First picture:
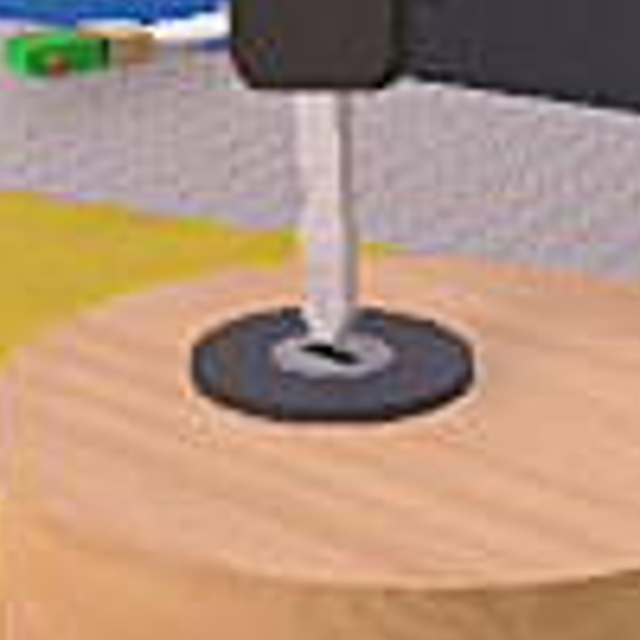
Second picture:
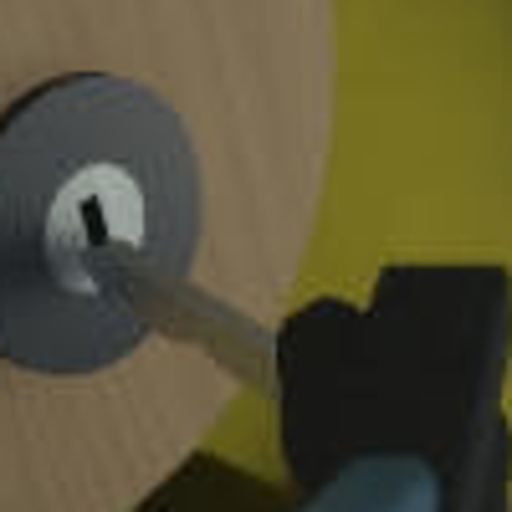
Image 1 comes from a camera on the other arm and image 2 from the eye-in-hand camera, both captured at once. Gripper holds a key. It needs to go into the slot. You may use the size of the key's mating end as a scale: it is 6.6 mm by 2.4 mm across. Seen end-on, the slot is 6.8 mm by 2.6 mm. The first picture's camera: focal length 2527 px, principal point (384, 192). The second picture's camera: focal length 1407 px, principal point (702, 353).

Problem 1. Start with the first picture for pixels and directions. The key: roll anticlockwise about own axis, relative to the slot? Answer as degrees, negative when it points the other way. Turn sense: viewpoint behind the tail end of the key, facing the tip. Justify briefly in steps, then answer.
Across its tip, its midline runs from (324, 340) to (337, 341)
Matched to the slot, that would run from (324, 340) to (337, 341)
So it's rolled about 0°
=> 0
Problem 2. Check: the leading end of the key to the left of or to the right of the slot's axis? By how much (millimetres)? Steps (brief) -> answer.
Tip at (331, 340), slot at (332, 354)
Gap along the axis ≈ 0.5 mm
Pushed straight in, it lands at (330, 345)
Its miss has a component of 1.5 px to the left
Scale that way ≈ 9.53 px/mm
Offset = 1.5 / 9.53 = 0.2 mm
=> 0.2 mm left
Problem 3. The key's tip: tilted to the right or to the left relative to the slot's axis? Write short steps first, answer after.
Tip at (331, 340)
30 mm back along its center line: (319, 55)
If it were straight, that would be at (333, 64)
The difference has a component of 14.1 px to the left
At about 9.69 px/mm, that's 14.1 / 9.69 = 1.5 mm
Its tail end leans asin(1.5 / 30) = 3° that way, so its tip points to the right
=> right
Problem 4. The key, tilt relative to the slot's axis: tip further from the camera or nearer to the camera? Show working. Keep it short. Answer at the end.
If it were straight, the key would be seen about 69° from end-on
It's seen about 83° from end-on
Its tail end leans 83 - 69 = 14° further from the camera, so its tip points nearer to the camera
=> nearer
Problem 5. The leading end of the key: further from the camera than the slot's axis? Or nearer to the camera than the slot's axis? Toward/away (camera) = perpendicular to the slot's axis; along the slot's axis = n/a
further
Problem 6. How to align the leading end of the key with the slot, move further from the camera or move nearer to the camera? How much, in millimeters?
2.6 mm nearer
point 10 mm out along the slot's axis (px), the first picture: (333, 263)
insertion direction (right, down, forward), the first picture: [-0.01, 0.95, 0.30]
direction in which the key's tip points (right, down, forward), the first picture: [0.04, 1.00, 0.07]
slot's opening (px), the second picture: (96, 228)
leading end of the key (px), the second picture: (91, 255)
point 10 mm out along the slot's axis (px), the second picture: (177, 250)
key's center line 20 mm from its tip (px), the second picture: (242, 351)
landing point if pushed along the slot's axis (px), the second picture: (87, 254)
